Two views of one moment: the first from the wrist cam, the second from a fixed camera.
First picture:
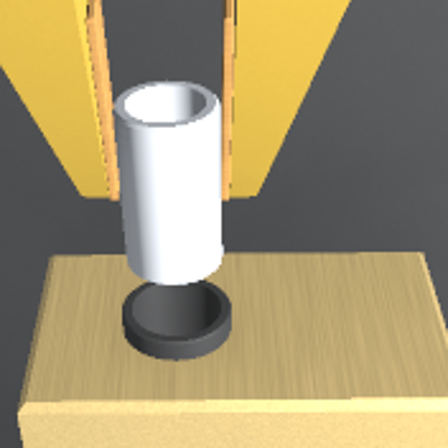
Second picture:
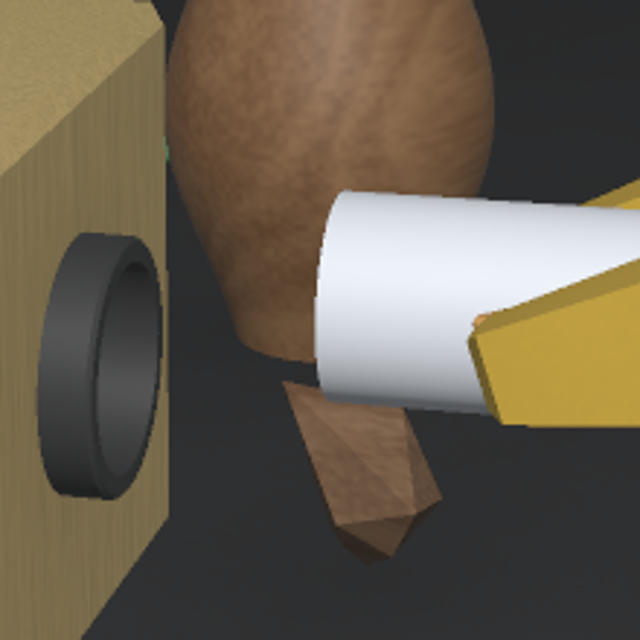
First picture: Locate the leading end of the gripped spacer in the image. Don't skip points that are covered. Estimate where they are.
(174,255)
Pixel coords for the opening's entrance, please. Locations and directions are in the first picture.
(176,307)
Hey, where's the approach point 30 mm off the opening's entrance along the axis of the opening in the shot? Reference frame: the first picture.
(171,170)
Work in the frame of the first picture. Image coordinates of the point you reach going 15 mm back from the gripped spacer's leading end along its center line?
(170,180)
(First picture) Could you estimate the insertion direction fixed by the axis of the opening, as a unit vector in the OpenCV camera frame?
[0.01, 0.75, 0.67]
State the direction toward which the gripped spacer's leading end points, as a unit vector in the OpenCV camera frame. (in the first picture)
[0.03, 0.74, 0.67]
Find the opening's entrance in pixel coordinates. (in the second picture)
(128,368)
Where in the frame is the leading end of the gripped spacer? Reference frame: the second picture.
(338,296)
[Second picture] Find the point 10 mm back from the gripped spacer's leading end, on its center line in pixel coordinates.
(462,305)
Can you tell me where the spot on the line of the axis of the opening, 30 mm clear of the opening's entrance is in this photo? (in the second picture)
(493,400)
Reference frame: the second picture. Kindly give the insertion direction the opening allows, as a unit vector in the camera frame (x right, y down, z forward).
[-0.96, -0.06, 0.26]
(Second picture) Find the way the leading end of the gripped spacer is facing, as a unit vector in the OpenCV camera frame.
[-0.97, -0.05, 0.25]
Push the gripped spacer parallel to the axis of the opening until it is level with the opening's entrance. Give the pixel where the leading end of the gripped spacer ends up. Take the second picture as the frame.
(126,279)
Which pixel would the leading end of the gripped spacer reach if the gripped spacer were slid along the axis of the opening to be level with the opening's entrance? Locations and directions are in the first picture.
(177,332)
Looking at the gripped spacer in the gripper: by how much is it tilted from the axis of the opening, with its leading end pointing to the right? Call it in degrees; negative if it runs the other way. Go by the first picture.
0.9
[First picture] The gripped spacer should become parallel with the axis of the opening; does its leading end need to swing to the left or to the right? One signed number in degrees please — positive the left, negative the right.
0.9
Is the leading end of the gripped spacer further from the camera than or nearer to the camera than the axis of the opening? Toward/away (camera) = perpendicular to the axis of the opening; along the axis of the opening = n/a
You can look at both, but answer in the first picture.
Nearer
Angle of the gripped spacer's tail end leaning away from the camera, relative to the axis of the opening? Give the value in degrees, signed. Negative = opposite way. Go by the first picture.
-0.2
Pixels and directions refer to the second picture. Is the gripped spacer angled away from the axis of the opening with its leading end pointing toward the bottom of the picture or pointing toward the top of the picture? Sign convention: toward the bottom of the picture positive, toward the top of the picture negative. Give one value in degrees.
0.5
